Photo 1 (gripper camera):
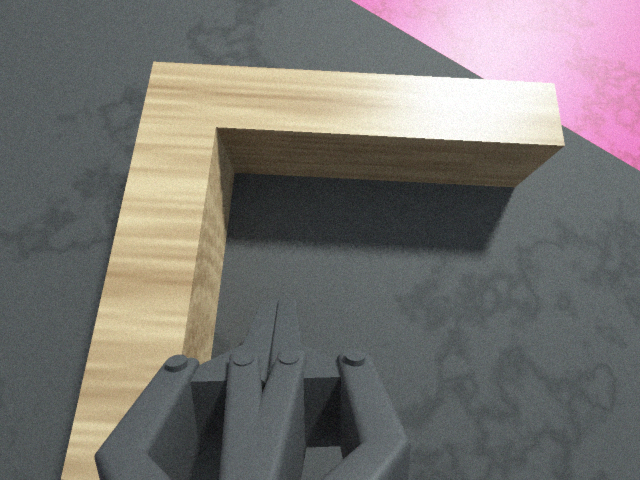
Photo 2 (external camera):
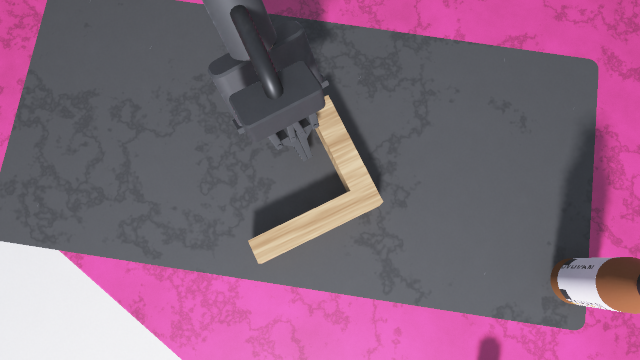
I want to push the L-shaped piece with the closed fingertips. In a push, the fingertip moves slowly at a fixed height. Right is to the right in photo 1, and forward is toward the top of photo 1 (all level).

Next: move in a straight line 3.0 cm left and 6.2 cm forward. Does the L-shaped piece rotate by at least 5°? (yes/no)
yes

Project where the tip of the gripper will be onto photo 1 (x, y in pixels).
[204, 156]

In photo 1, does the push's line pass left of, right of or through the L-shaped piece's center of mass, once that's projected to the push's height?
Left of it
